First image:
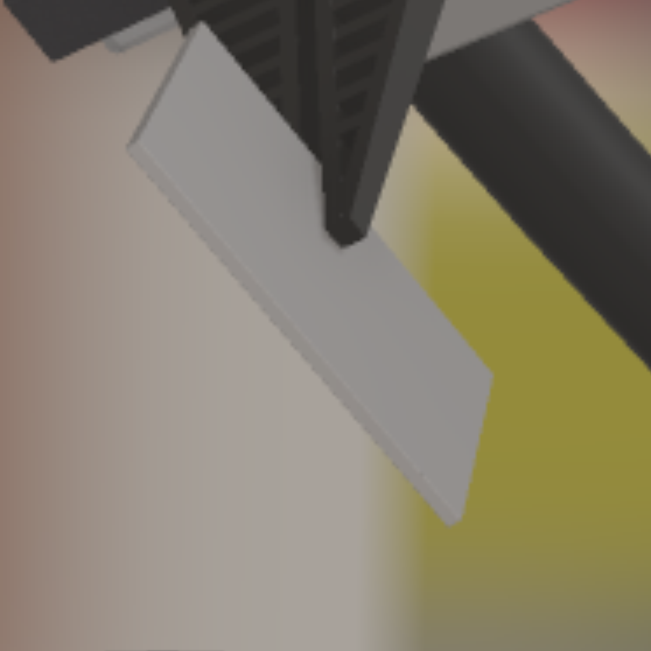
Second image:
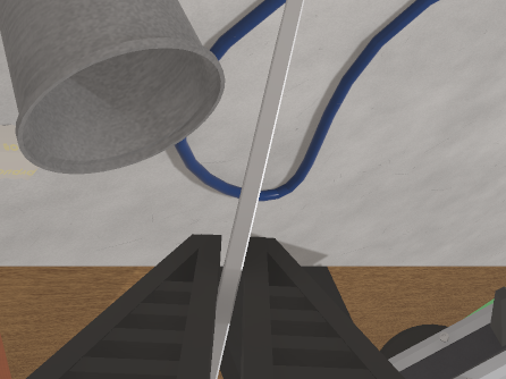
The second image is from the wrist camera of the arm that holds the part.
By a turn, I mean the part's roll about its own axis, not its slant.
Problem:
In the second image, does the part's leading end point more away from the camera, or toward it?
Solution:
Away
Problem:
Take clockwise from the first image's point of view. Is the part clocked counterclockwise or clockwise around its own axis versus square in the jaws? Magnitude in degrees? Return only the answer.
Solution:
Counterclockwise, 10.1 degrees
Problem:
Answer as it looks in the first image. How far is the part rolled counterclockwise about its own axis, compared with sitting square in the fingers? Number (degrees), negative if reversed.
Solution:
10.1
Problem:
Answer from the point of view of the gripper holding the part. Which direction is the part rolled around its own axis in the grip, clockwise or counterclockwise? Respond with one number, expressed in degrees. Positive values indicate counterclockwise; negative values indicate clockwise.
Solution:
-10.1
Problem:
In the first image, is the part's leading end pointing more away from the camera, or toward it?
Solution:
Toward
